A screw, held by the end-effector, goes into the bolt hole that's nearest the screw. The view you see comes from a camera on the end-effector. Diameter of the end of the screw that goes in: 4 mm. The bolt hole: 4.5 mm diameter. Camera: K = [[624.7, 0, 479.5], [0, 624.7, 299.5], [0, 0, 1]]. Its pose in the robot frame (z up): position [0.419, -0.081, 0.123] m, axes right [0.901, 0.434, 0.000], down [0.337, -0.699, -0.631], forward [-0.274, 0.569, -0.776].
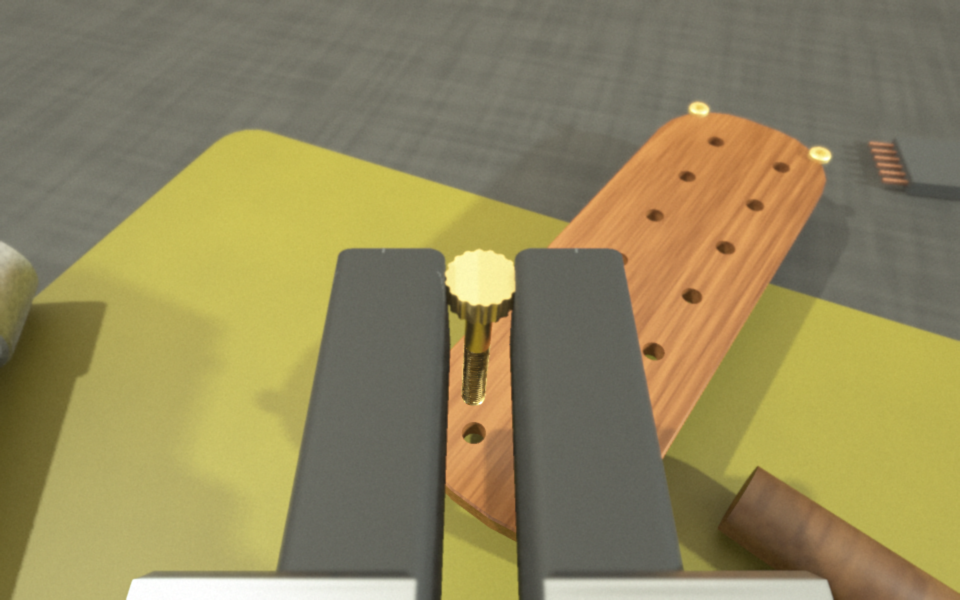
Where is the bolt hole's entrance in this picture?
(473, 432)

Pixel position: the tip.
(473, 396)

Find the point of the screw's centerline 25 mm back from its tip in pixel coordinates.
(480, 300)

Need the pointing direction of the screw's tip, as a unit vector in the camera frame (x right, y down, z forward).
[-0.05, 0.63, 0.77]

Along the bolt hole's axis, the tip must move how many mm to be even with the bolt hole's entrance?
15.0 mm

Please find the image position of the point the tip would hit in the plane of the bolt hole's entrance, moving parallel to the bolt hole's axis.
(473, 437)

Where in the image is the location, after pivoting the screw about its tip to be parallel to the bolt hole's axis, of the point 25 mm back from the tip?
(471, 300)

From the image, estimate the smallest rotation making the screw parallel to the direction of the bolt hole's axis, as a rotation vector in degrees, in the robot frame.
[1, -2, 0]

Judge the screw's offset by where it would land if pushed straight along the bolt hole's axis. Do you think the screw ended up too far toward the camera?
Yes

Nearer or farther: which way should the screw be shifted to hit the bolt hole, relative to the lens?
Farther

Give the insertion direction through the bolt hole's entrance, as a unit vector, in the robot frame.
[0.00, 0.00, -1.00]

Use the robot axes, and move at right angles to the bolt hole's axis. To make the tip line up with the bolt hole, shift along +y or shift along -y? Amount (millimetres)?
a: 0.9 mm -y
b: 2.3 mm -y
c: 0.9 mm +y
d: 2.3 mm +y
c

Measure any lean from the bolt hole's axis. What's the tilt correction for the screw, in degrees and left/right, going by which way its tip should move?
3° right

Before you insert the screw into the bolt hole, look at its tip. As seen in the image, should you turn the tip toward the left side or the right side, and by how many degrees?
The right side, 3 degrees
